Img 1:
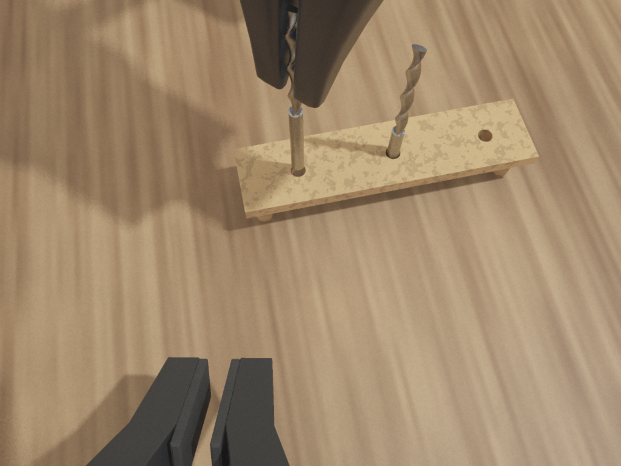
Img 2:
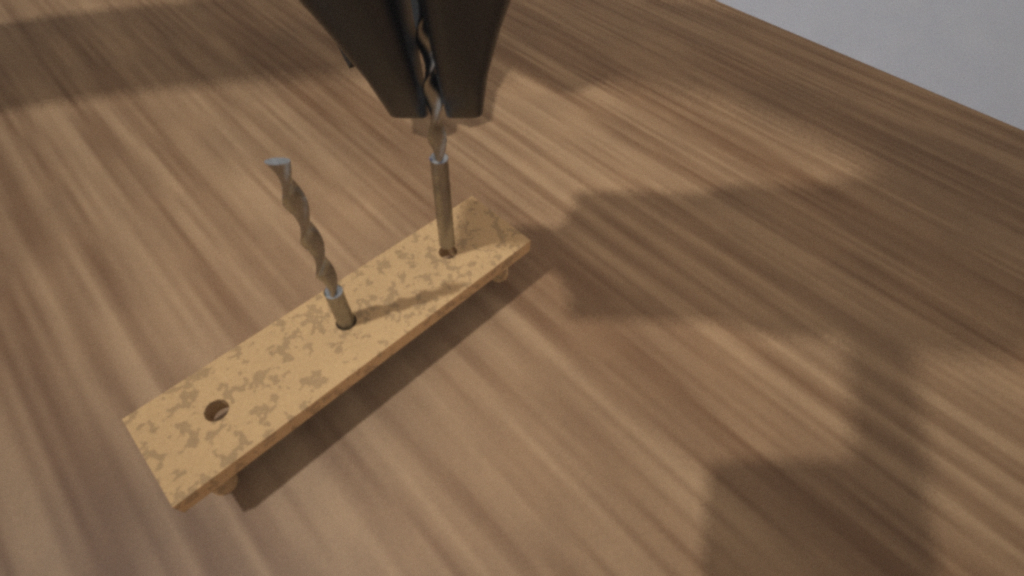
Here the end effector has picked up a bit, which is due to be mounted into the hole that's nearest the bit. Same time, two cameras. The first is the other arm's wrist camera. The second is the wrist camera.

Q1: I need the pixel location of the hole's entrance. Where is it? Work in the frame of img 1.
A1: (298, 170)

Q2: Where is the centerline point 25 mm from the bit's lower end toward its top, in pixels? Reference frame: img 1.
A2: (295, 114)

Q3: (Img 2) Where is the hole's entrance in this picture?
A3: (447, 251)

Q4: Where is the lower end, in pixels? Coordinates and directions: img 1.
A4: (297, 165)

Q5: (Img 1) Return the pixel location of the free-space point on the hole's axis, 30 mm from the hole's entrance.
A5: (295, 108)

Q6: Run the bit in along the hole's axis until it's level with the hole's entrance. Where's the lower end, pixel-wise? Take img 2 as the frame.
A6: (447, 251)

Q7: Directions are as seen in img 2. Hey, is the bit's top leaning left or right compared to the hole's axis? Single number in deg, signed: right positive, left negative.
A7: 0

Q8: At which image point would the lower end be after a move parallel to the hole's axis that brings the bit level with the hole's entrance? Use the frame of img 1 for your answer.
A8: (298, 170)

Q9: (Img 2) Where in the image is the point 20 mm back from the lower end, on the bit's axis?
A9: (441, 181)

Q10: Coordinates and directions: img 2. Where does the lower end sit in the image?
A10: (447, 244)

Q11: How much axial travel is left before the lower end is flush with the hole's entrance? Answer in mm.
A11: 3 mm
